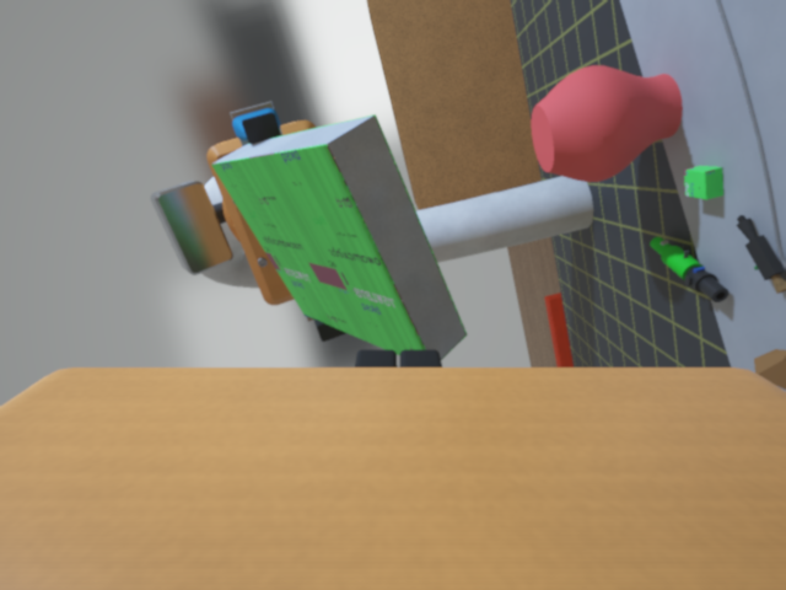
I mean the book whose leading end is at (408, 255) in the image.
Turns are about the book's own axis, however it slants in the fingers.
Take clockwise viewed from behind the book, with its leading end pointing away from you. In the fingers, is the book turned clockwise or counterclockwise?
Clockwise
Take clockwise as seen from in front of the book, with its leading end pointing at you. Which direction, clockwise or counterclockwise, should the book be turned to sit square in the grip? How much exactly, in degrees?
Clockwise, 10.6 degrees
